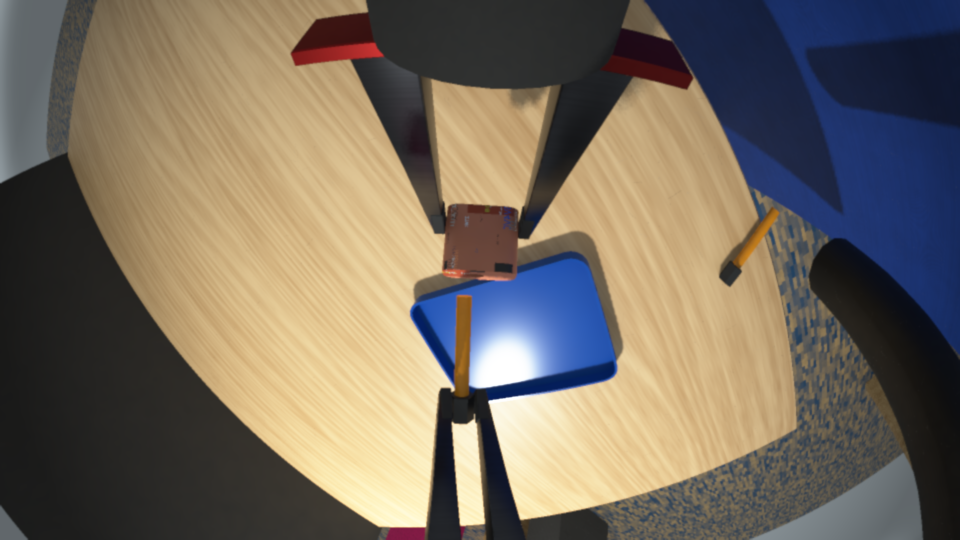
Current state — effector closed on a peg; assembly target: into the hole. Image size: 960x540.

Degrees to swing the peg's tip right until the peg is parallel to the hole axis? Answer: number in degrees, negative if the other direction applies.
1.7
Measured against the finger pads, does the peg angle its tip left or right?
left
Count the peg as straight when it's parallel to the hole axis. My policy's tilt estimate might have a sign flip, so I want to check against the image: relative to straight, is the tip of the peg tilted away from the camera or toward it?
The tip is tilted toward the camera.
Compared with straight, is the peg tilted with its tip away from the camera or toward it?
It's tilted with its tip toward the camera.
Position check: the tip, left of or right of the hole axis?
left
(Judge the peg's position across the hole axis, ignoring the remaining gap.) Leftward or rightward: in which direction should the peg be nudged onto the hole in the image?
Rightward
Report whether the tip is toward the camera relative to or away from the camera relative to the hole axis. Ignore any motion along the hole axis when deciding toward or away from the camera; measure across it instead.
away
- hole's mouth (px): (475, 275)
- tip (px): (464, 296)
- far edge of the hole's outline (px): (475, 277)
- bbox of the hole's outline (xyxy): [467, 273, 483, 277]
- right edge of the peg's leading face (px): (472, 296)
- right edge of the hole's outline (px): (483, 276)
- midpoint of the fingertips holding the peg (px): (462, 390)
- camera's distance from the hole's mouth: 19.6 cm
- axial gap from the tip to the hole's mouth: 10.4 mm
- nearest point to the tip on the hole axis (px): (474, 294)
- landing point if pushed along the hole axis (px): (465, 278)
